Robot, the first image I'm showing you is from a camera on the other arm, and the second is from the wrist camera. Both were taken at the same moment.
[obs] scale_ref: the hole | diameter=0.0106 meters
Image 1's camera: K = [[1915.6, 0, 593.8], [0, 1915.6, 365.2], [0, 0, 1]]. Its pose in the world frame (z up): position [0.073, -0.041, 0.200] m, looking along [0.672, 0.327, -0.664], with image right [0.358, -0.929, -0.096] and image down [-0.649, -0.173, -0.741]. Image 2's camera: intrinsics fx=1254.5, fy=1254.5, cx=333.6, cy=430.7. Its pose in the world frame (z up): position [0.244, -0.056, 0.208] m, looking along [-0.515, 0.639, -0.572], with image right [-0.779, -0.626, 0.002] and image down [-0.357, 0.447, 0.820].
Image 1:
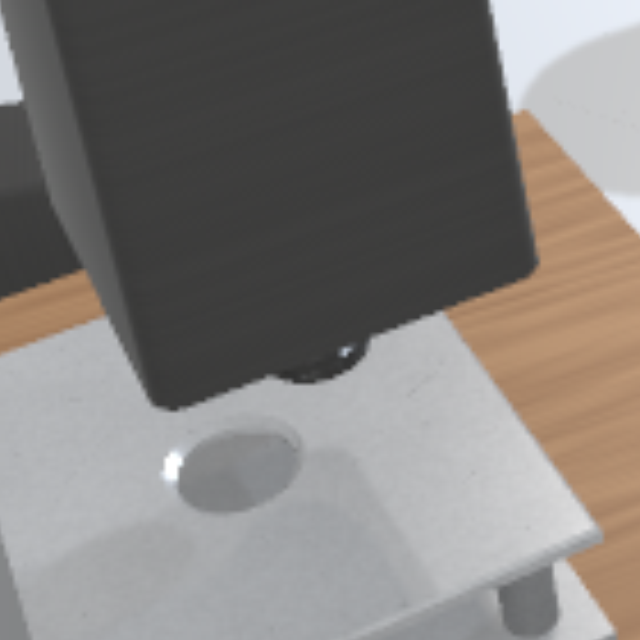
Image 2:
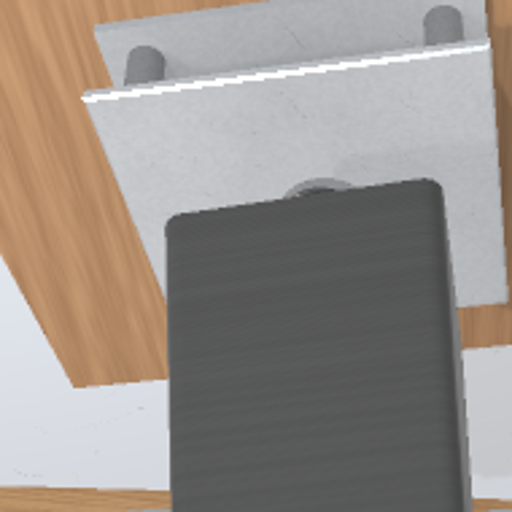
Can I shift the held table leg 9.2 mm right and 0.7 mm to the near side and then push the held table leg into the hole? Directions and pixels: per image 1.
Not yet. That move goes the wrong way. Tilt the held table leg's tail end 2 degrees to the far side, pivoting on its tip. Shift the held table leg 9.2 mm left and 0.7 mm to the near side. Then slide it straight in.
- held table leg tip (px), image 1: (314, 346)
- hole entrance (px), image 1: (234, 462)
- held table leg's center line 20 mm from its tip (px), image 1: (270, 157)
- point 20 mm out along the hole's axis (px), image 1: (178, 285)
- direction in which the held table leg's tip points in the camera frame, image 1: [0.07, 0.72, 0.69]
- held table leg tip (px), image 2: (319, 214)
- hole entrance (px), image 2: (324, 211)
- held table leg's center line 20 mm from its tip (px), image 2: (324, 335)
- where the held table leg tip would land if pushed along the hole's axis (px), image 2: (319, 160)
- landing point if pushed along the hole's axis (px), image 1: (335, 428)

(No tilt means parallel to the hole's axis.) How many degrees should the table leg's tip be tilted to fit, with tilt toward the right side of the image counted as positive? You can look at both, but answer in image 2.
2°

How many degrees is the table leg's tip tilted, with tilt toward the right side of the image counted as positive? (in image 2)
-2°
